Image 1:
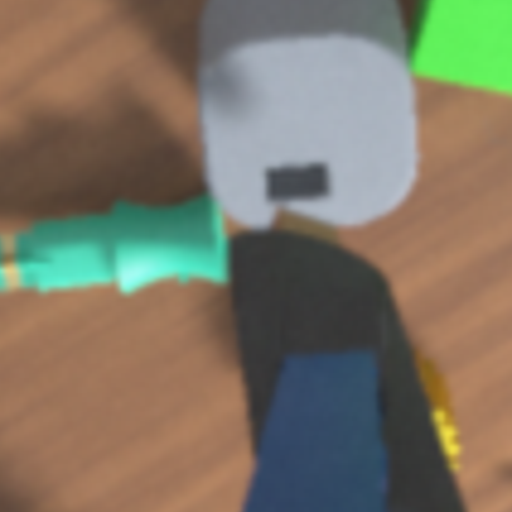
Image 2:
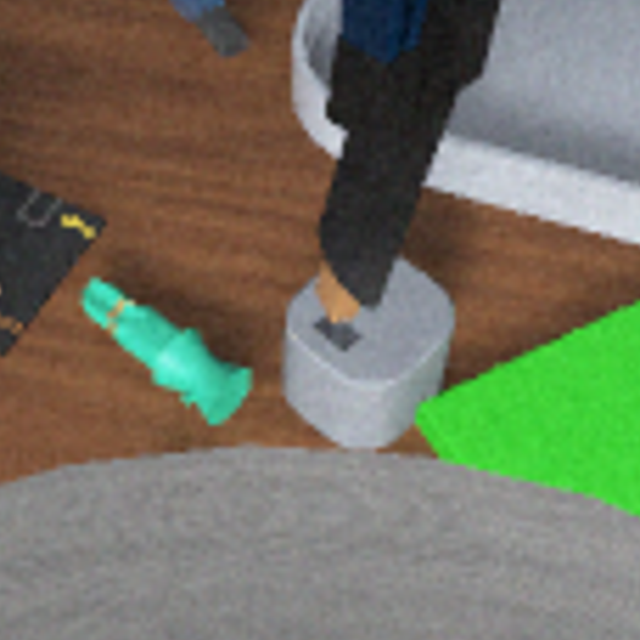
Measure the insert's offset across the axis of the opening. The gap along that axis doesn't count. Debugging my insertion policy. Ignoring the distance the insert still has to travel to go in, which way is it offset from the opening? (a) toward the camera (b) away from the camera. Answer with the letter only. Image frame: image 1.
b
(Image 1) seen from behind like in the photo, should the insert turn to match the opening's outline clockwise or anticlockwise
anticlockwise
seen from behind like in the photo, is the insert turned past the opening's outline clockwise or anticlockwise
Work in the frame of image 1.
clockwise
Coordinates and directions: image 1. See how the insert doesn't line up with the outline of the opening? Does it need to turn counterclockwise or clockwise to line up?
counterclockwise
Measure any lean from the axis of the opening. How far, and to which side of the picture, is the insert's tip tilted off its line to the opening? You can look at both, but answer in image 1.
4° to the left
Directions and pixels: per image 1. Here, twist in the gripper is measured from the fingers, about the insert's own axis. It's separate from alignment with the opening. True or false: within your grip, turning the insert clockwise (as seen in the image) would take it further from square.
True
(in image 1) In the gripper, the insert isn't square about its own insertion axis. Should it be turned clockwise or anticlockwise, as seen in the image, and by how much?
anticlockwise, 26°
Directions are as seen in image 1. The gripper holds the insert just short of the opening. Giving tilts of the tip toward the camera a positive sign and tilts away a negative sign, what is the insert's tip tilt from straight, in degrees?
-10°
